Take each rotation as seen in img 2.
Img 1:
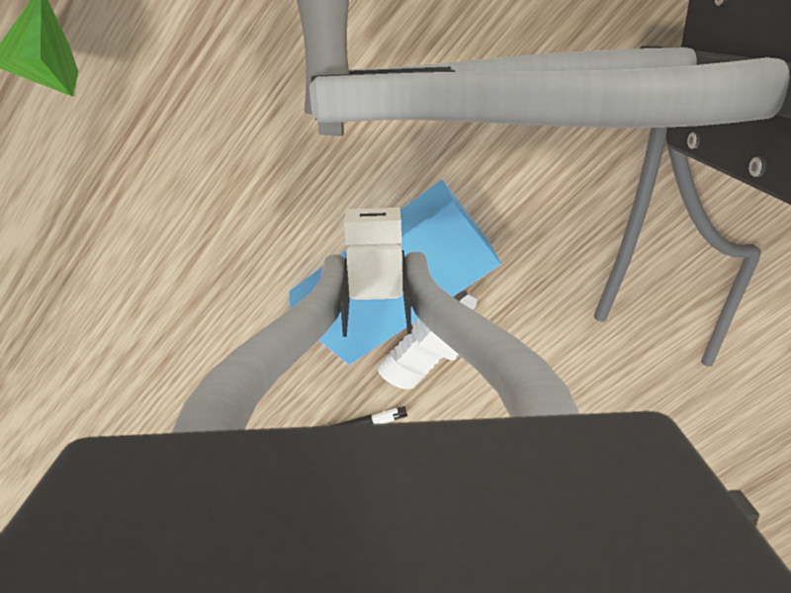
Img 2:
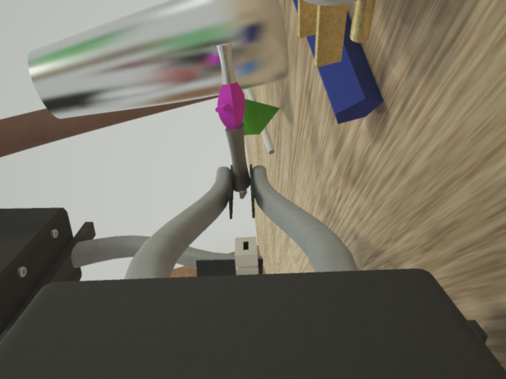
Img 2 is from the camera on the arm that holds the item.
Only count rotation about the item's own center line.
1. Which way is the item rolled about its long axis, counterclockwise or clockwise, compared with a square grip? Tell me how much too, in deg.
clockwise, 18°
